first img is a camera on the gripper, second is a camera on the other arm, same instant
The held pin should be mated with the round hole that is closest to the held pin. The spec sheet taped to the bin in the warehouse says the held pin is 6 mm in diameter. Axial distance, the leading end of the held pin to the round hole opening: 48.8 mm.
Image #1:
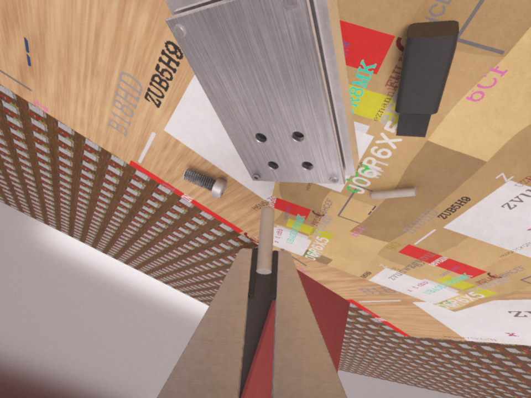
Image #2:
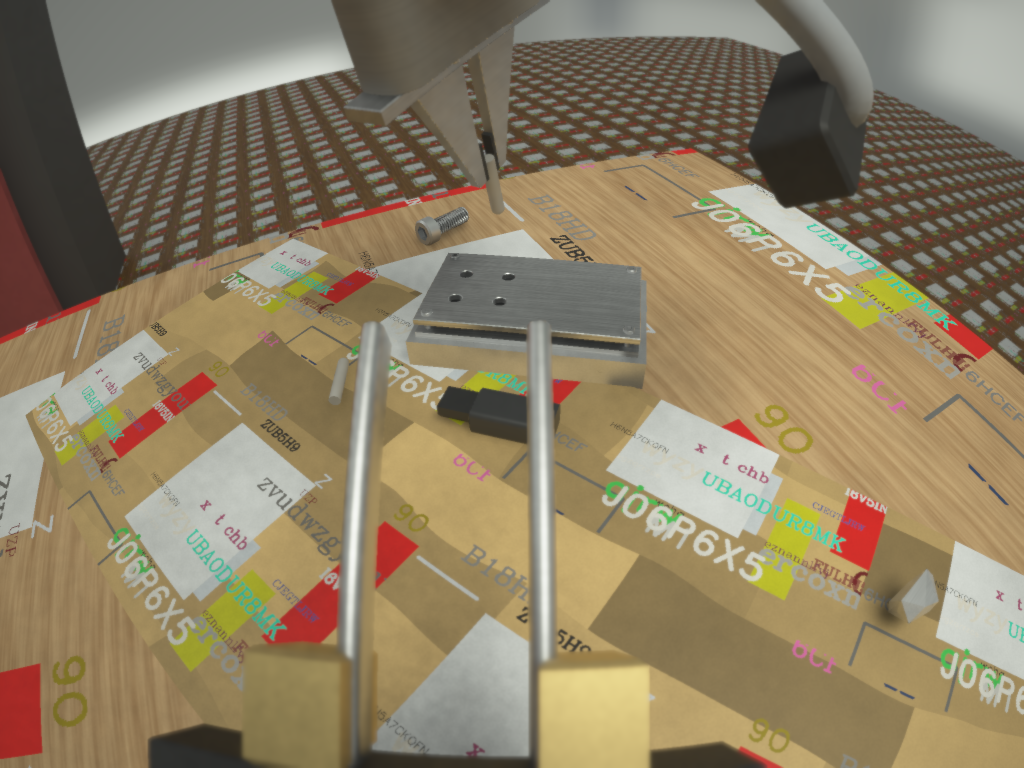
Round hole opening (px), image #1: (297, 136)
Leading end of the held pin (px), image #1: (268, 206)
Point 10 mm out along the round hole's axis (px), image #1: (292, 149)
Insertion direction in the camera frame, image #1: [0.33, -0.79, 0.53]
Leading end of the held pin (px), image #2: (498, 212)
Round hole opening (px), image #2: (499, 301)
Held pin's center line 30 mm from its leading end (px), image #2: (487, 158)
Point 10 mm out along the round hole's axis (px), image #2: (498, 284)
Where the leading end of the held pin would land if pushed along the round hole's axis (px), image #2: (503, 302)
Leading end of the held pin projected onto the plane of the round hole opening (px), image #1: (297, 134)

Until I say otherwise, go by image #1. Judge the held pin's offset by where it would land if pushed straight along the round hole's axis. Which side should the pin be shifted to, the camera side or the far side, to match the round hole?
The far side, 1.9 mm.

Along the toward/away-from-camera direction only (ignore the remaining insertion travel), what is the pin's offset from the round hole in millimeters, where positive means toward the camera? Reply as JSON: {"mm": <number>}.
{"mm": 1.9}

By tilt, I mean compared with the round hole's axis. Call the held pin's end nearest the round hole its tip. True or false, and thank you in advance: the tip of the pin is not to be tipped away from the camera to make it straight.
True

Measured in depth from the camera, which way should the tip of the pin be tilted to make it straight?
Toward the camera

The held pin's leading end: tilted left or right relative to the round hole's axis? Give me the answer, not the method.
Left

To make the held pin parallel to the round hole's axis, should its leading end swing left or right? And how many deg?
Right, 15°

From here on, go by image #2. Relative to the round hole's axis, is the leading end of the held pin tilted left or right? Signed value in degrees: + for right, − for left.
7

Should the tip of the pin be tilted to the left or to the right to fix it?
The tip should be tilted to the left.
